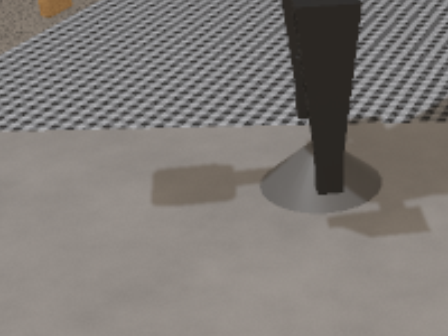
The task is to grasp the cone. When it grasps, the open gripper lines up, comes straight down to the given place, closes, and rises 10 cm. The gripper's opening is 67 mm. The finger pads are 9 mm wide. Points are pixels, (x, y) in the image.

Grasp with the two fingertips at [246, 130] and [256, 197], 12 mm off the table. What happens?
The fingers miss it, and close on air.
